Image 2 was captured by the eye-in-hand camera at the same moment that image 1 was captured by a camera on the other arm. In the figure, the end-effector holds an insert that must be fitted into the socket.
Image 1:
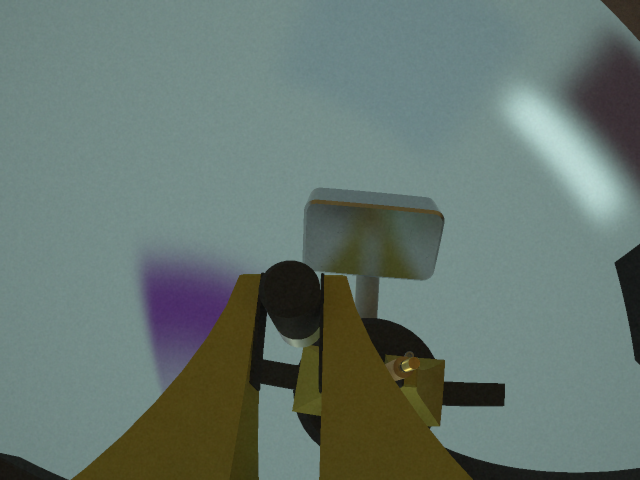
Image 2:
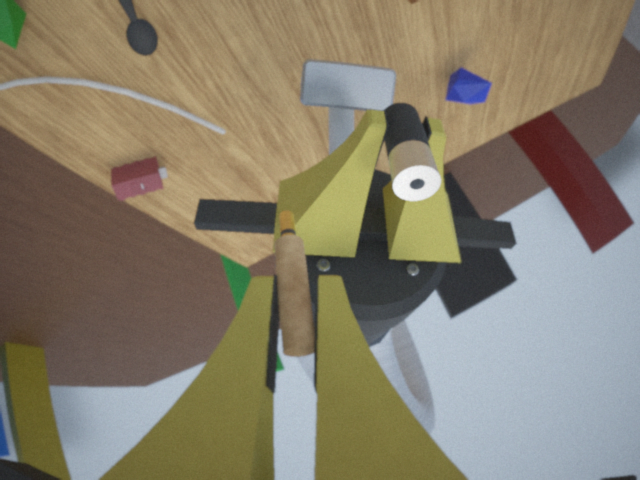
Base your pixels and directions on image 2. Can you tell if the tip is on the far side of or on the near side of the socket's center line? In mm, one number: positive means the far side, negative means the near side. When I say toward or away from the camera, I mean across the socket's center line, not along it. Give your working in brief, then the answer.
Image 2: tip at (286, 215), socket at (417, 184)
Image 1: tip at (414, 363), socket at (300, 326)
Let g be the gap along the axis, d the offset away from image 2's camera, and s the offset to the right in image 2
s ≈ -31.4 mm
In image 2 it looks -0.4 mm out along the axis: 0.73 g + 0.66 d + 0.18 s = -0.4
In image 1 it looks 19.0 mm out along the axis: 0.27 g + 0.83 d - 0.49 s = 19.0
Solving: g = 4.6 mm, d = 2.9 mm
So: 2.9
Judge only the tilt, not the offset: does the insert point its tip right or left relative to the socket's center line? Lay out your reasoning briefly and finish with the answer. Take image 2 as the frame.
Tip at (286, 215)
30 mm back along its center line: (298, 335)
If it were straight, that would be at (277, 336)
The difference has a component of 20.9 px right
At about 5.12 px/mm, that's 20.9 / 5.12 = 4.1 mm
Its rear end leans asin(4.1 / 30) = 8° that way, so its tip points left
So: Left
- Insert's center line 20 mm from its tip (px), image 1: (391, 371)
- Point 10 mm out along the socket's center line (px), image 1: (303, 334)
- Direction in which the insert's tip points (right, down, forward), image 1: [0.11, -0.47, -0.88]
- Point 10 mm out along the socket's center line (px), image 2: (424, 216)
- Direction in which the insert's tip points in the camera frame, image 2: [-0.13, -0.80, 0.59]
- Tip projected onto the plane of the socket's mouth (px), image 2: (287, 201)
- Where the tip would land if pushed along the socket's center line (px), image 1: (418, 360)
